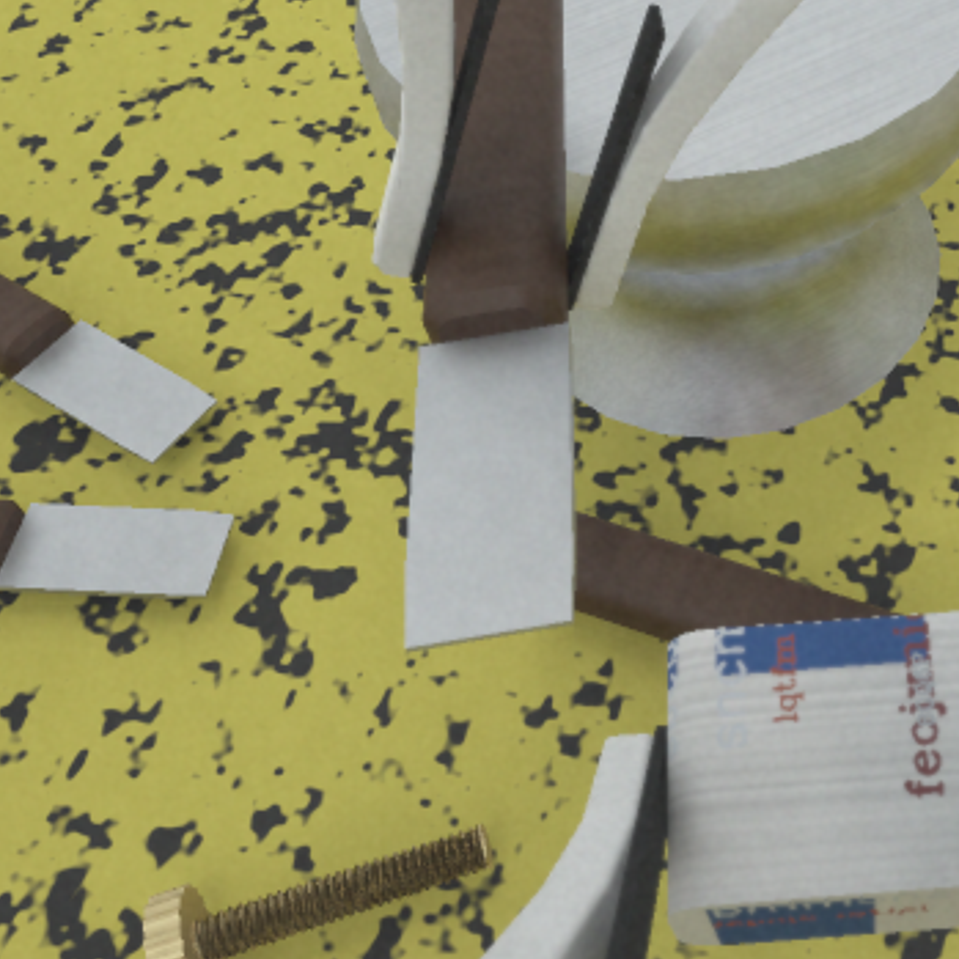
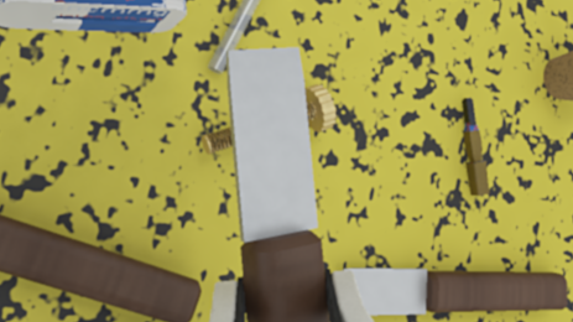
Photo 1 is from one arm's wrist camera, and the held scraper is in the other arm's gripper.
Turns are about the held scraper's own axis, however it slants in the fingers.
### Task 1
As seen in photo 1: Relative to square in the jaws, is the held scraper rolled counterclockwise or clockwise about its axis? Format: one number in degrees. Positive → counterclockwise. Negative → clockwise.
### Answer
28
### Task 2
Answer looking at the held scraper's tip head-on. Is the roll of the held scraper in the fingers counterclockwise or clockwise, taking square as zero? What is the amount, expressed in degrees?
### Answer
Counterclockwise, 28 degrees
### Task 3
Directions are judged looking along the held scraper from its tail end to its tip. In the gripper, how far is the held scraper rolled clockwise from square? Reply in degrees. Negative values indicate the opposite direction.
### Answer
28
